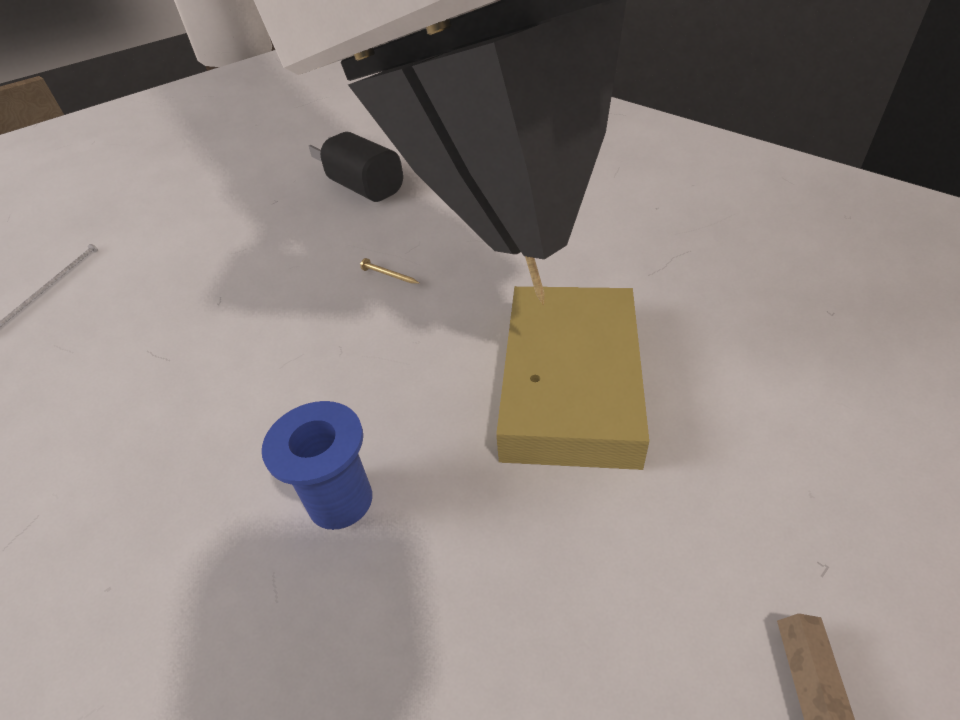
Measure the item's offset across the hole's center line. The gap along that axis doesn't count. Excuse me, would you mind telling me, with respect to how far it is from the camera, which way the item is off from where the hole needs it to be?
Too far from the camera

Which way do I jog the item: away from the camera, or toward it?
toward

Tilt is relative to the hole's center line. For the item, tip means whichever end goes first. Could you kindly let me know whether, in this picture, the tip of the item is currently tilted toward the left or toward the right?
The tip is tilted toward the right.

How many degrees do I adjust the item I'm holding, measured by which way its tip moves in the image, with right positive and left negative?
-14°

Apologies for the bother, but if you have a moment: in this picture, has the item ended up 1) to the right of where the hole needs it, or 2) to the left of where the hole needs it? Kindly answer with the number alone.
1

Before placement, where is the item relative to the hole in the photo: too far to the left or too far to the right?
It's too far to the right.

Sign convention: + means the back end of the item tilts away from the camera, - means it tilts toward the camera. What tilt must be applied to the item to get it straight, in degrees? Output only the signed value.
-13
